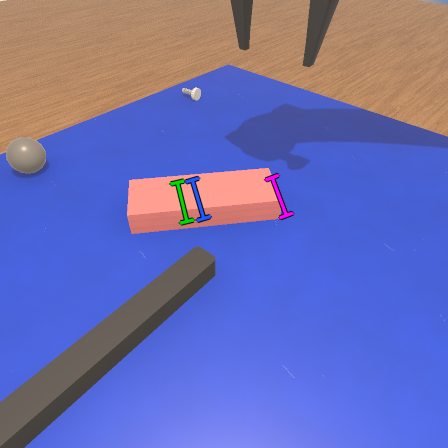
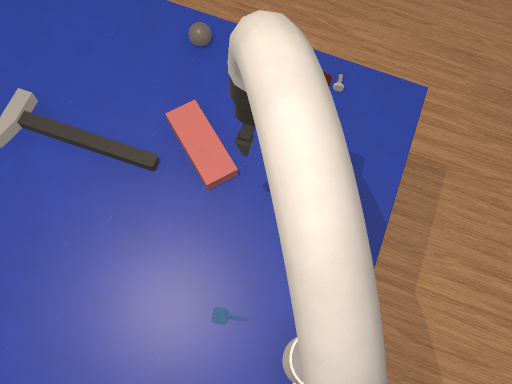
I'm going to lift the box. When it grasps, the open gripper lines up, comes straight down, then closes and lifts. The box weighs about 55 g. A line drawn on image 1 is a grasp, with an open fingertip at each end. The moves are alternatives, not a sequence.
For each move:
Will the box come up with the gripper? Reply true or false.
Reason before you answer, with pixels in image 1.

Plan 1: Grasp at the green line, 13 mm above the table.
Open fingertips: (177, 182) and (186, 221)
Way in: clear.
The fingers overlap it by 11 mm from their tips.
Width at the pads: 58 mm
Once gripped, the pads press on it about 5° from head-on.
Weight: about 55 g
Center of mass: (203, 199), 23 mm horizontally from the middle of where it's gripped
The pads can hold that.
Answer: true

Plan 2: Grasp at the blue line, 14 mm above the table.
Open fingertips: (192, 180) and (203, 218)
Way in: clear.
The fingers overlap it by 11 mm from their tips.
Width at the pads: 58 mm
Once gripped, the pads press on it about 5° from head-on.
Weight: about 55 g
Center of mass: (203, 199), 6 mm horizontally from the middle of where it's gripped
The pads can hold that.
Answer: true
